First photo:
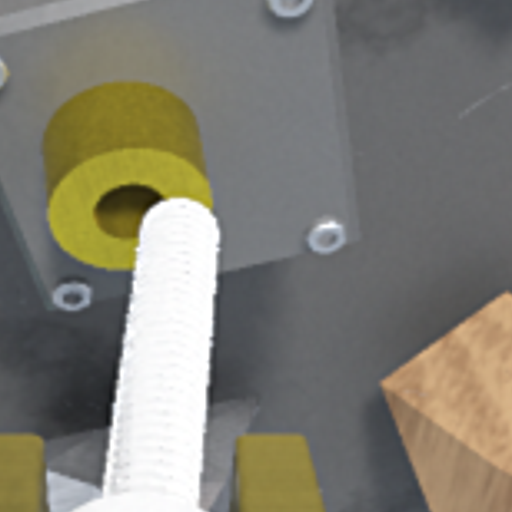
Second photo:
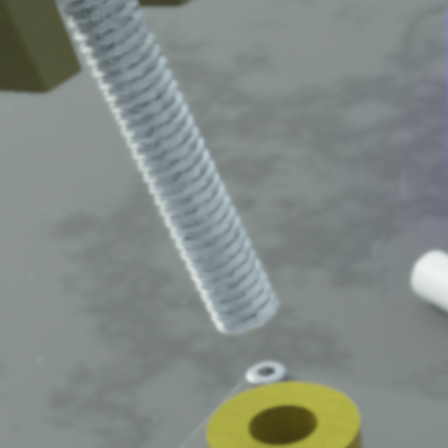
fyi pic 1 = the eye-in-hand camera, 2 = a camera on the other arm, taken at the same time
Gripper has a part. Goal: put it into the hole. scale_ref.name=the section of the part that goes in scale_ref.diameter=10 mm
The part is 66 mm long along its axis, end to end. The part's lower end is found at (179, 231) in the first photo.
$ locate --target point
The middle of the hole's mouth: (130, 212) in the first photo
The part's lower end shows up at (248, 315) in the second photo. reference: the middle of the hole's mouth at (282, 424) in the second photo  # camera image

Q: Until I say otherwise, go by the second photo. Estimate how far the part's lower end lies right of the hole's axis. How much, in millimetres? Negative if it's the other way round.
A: -2.9
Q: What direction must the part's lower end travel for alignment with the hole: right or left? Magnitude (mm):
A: 2.9 mm right
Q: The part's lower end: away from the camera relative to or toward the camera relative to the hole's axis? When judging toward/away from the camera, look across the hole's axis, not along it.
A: Away
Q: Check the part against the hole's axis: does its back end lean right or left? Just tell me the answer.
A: Left
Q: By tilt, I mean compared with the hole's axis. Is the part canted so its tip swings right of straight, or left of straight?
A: Right
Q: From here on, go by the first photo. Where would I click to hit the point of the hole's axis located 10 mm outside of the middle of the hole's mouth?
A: (138, 265)
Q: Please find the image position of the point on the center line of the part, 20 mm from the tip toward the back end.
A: (169, 328)
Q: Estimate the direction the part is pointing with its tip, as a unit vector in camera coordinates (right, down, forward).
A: [0.07, -0.73, 0.68]
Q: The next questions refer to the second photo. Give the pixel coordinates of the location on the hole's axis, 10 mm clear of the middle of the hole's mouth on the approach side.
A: (275, 367)
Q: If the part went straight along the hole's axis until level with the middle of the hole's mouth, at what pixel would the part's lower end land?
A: (258, 390)
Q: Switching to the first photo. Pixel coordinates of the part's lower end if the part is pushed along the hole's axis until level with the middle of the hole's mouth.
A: (167, 158)
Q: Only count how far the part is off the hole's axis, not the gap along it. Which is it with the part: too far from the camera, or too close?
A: Too close to the camera, 8.4 mm.
